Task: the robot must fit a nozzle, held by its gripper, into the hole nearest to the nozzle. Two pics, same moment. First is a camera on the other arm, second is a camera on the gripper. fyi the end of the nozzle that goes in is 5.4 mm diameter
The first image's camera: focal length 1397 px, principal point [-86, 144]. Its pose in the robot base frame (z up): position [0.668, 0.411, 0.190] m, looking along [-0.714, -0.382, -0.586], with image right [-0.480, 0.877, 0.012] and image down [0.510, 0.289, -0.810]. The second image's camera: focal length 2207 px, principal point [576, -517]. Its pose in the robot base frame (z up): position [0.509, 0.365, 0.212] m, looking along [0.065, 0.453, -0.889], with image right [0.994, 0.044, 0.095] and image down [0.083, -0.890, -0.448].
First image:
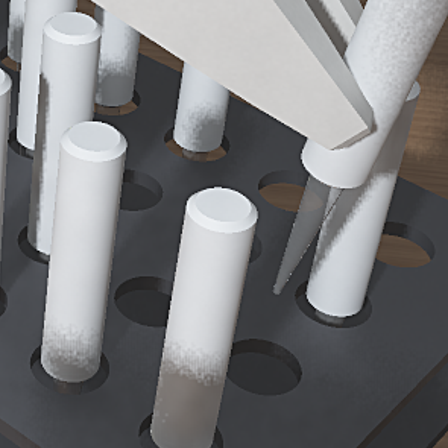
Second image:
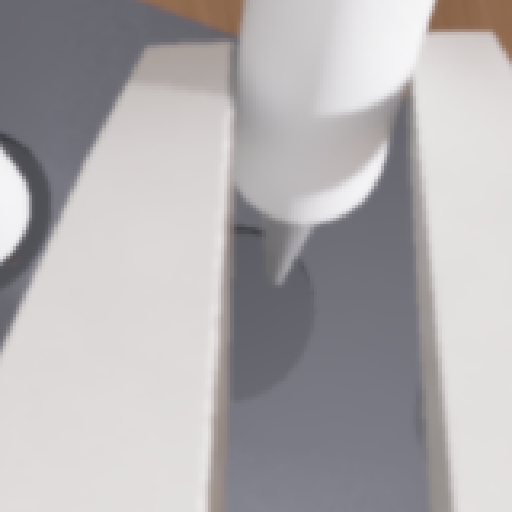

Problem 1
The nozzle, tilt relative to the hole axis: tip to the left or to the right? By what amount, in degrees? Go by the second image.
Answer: left, 4.7 degrees

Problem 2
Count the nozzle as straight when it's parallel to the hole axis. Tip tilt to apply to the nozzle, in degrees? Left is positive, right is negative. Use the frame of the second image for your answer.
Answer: -4.7°

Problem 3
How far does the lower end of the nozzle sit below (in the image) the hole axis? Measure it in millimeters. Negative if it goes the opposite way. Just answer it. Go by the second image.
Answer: -0.2

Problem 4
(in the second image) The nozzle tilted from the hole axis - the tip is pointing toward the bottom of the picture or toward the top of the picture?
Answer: down

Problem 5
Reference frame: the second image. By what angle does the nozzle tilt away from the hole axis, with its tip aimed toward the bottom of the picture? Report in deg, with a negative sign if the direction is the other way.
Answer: 9.0

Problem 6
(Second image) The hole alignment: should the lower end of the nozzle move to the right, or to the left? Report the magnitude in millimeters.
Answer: left, 3.8 mm

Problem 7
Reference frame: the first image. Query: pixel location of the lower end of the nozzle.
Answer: [276, 291]

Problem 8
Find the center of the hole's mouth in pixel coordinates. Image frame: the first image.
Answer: [261, 366]

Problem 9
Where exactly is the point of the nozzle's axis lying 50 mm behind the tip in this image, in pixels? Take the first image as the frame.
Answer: [393, 38]

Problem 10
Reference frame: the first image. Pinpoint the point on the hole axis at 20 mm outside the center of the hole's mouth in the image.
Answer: [281, 272]

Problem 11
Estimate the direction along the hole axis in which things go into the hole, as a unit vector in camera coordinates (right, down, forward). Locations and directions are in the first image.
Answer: [-0.01, 0.81, 0.59]

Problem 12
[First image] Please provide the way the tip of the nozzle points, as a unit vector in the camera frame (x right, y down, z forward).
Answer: [-0.12, 0.71, 0.69]

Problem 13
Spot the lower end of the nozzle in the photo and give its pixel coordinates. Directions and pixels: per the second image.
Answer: [274, 277]

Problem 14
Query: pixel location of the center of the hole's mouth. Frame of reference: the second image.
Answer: [230, 312]

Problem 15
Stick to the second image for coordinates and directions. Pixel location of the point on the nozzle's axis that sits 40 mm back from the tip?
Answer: [322, 66]

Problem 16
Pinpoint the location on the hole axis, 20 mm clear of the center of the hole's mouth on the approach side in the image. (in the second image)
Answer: [218, 279]

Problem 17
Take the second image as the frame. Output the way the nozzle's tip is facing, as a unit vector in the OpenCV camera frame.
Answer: [-0.18, 0.58, 0.80]

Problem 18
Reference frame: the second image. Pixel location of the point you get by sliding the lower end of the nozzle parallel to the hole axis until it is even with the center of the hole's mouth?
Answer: [281, 309]

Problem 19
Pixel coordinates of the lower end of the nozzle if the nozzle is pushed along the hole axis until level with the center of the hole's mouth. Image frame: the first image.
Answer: [256, 382]

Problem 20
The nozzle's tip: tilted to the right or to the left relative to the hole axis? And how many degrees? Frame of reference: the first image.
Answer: left, 8.4 degrees
